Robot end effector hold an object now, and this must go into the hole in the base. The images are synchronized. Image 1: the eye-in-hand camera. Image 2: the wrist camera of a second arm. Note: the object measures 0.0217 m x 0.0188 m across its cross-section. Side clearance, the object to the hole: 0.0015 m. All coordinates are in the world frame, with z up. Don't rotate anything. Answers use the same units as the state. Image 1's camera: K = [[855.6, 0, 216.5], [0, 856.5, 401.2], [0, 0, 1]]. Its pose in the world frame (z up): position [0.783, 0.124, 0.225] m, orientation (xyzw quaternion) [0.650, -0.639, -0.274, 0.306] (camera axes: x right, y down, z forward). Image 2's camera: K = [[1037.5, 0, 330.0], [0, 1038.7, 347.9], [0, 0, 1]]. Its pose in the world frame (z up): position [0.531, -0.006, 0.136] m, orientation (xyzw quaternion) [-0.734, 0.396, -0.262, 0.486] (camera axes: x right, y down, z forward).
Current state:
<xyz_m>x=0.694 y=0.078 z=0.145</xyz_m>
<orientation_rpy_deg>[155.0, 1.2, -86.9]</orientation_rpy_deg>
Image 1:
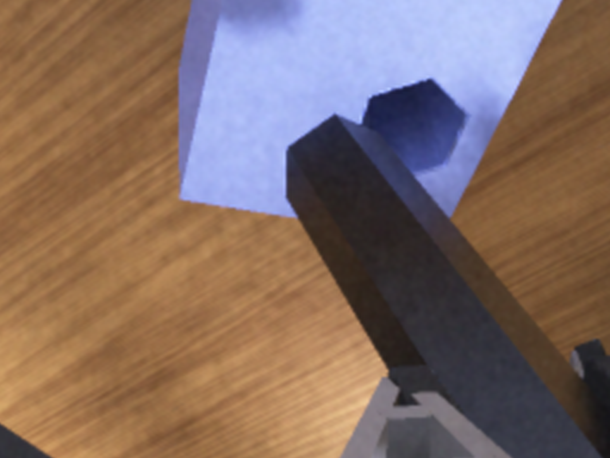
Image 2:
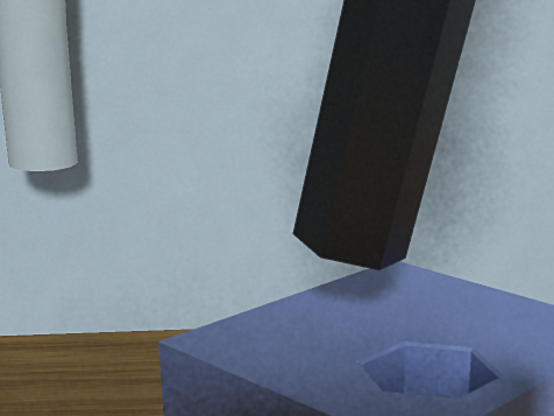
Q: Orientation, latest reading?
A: [155.0, 1.2, -86.9]

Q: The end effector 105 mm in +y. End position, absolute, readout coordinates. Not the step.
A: x=0.694 y=0.183 z=0.145
